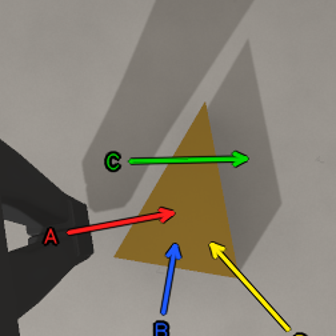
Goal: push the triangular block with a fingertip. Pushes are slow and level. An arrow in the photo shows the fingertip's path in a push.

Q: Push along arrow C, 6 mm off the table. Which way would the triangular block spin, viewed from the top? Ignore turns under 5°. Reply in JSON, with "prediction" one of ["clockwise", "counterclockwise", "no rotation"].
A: {"prediction": "clockwise"}
